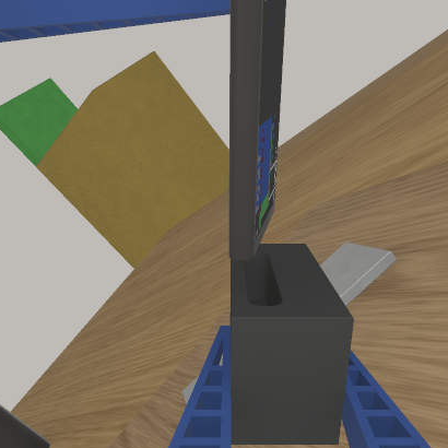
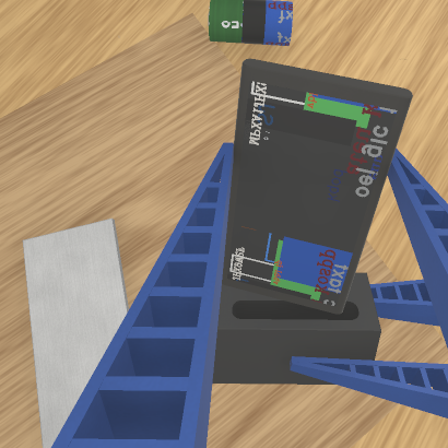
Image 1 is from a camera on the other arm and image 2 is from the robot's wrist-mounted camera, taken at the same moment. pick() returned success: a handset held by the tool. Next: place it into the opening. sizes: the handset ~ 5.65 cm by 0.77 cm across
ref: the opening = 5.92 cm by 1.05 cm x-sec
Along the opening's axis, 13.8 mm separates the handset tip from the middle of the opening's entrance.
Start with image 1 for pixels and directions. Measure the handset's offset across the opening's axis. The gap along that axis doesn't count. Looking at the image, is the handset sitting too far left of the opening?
Yes
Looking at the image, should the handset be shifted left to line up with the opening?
No
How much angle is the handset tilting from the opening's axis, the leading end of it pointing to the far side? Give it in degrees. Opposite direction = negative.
6.3
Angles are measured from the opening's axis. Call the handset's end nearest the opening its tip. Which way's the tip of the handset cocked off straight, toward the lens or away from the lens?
Away
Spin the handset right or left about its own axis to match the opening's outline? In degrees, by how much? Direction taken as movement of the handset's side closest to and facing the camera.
right, 12.1°
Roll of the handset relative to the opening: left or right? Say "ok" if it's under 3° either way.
left
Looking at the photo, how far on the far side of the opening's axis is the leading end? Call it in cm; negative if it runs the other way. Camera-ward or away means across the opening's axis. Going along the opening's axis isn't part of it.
0.72
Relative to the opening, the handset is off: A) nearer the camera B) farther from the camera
B
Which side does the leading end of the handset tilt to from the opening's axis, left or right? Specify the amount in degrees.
left, 0.7°
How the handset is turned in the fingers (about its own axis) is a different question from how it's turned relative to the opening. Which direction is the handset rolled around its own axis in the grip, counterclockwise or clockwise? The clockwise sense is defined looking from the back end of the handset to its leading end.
clockwise
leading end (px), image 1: (254, 231)
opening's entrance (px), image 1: (260, 275)
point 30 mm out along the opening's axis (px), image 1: (262, 186)
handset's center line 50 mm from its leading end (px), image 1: (260, 68)
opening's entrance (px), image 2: (295, 309)
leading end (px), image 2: (280, 293)
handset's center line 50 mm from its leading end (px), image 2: (298, 207)
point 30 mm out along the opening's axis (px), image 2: (298, 264)
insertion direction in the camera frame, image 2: [-0.01, 0.85, 0.52]
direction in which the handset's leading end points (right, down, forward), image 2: [-0.12, 0.85, 0.52]
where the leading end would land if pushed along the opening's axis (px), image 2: (279, 313)
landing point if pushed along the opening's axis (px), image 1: (253, 268)
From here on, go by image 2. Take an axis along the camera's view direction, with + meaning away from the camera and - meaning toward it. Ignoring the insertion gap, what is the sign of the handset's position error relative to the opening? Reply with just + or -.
-
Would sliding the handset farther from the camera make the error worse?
No
